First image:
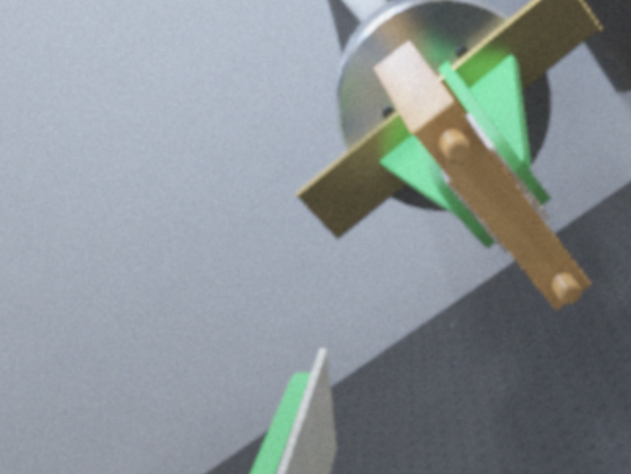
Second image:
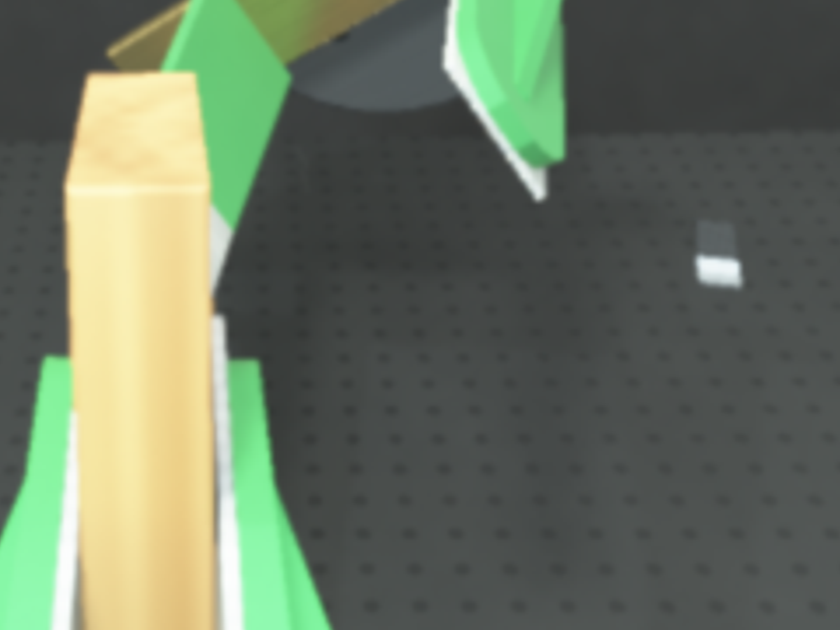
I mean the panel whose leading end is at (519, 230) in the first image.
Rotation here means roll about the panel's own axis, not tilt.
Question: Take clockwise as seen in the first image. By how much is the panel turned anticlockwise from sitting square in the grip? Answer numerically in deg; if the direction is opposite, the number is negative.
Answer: -2

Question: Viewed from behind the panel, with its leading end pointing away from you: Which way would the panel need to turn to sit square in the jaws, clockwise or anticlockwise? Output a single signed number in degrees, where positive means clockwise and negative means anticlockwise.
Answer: 2
